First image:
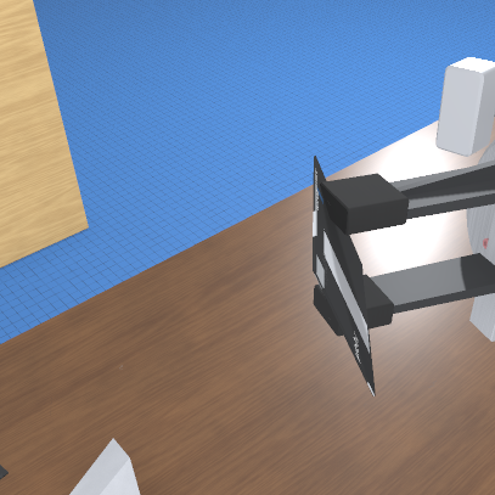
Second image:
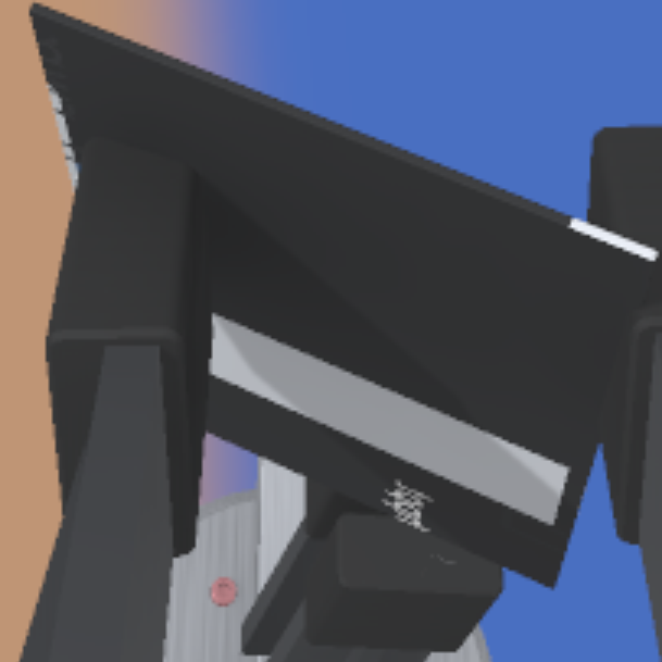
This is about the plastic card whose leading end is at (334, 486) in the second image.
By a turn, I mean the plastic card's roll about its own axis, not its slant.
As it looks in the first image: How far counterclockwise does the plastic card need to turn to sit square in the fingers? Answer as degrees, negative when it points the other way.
-25
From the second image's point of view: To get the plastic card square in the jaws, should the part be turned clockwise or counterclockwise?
Counterclockwise
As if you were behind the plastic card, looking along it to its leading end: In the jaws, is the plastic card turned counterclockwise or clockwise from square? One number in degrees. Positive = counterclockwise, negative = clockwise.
-25
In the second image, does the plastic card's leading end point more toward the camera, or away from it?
Away
